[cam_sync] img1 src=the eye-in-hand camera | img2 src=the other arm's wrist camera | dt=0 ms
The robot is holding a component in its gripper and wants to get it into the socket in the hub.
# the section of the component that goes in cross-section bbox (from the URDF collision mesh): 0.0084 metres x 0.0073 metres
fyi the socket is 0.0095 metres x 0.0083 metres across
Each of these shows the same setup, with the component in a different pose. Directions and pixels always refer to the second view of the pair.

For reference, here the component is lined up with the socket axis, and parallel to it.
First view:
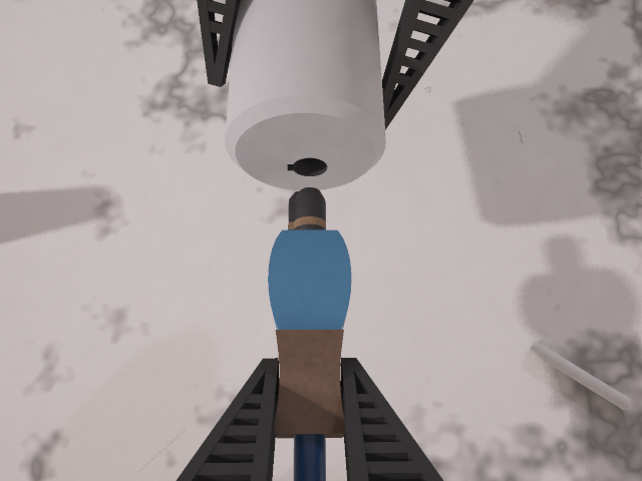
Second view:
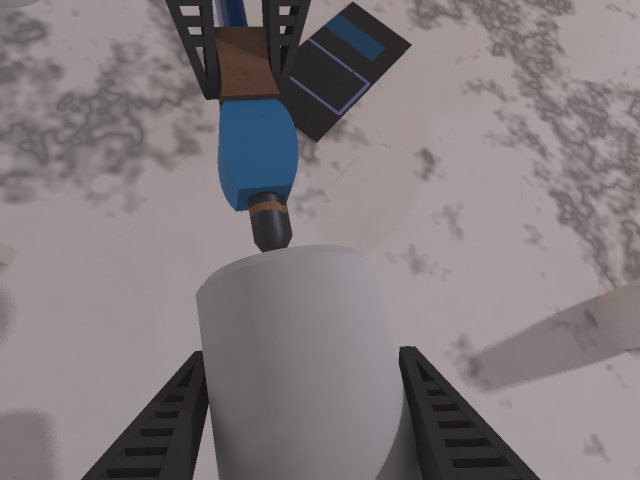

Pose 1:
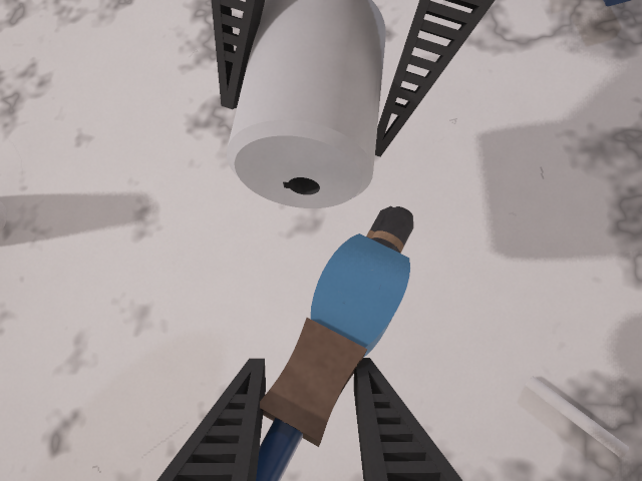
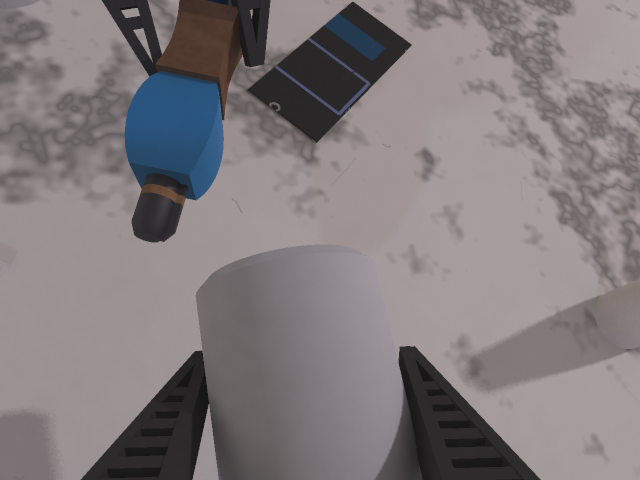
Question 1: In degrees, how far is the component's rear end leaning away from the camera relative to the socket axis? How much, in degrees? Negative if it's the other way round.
0

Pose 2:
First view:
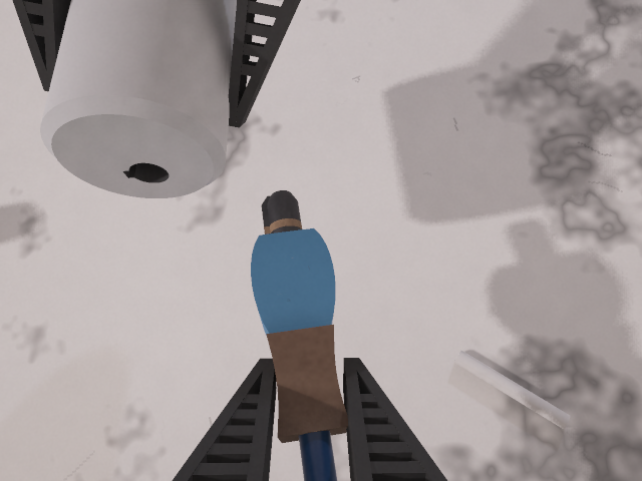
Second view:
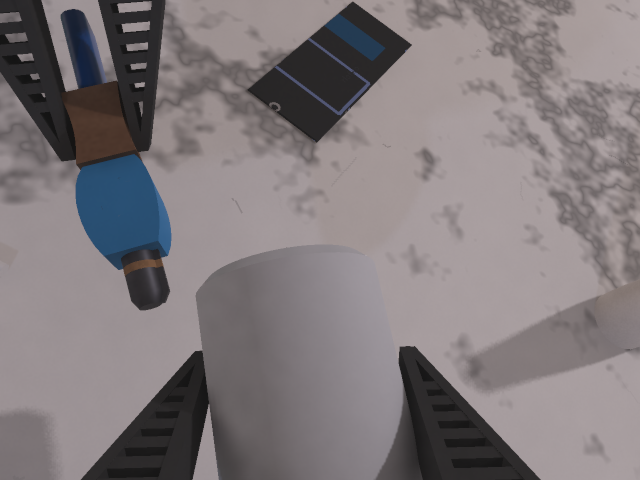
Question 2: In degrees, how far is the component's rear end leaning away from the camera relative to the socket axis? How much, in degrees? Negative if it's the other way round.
-1

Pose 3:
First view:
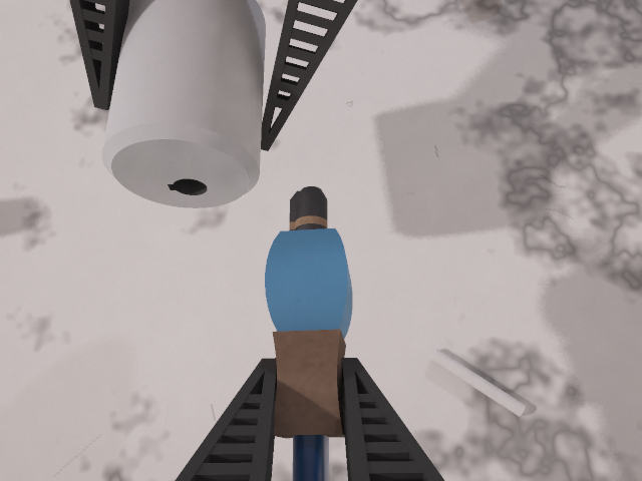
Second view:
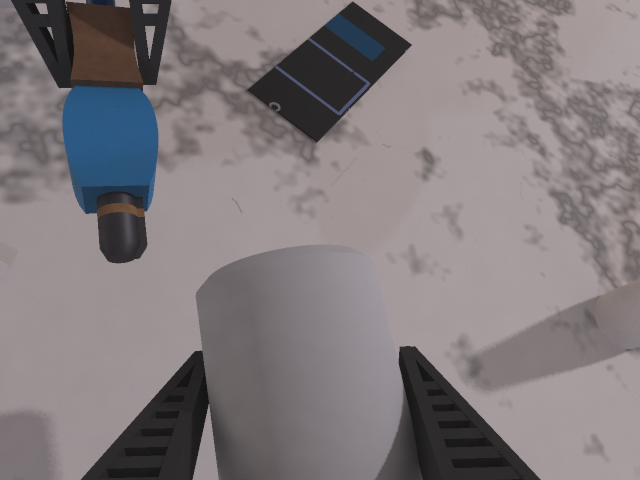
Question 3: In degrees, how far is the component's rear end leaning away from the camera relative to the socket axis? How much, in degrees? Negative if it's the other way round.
+1

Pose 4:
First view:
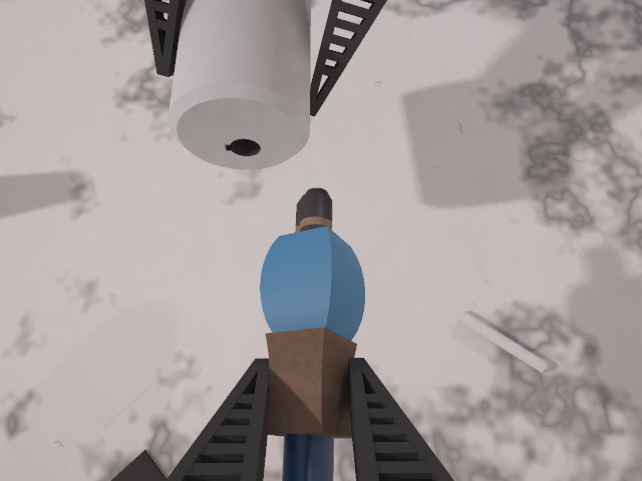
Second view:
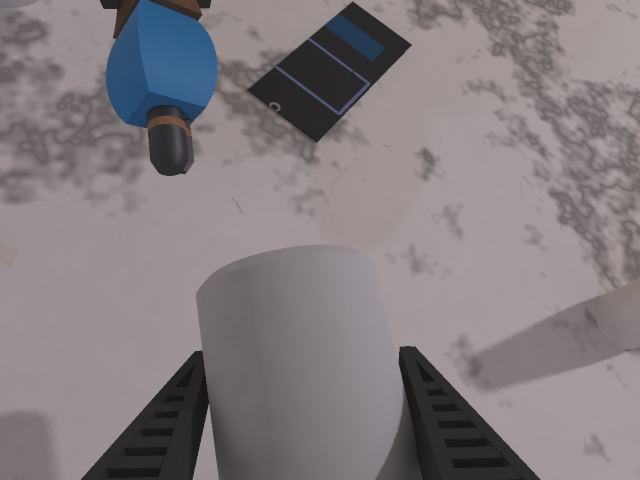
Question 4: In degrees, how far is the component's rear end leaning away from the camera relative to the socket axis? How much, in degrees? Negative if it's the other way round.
0

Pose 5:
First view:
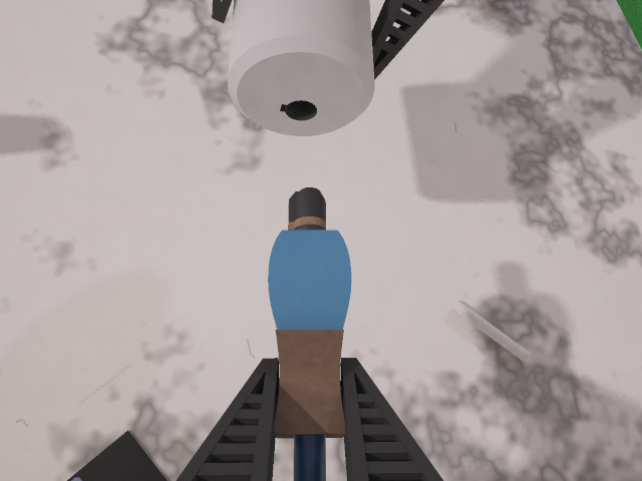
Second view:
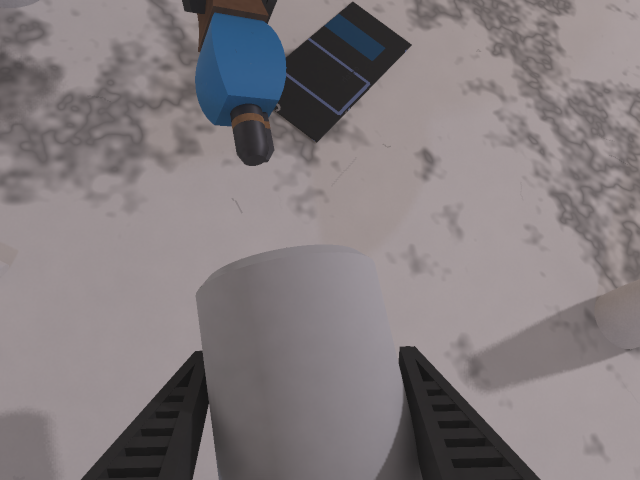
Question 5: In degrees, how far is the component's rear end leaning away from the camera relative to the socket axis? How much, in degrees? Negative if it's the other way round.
0
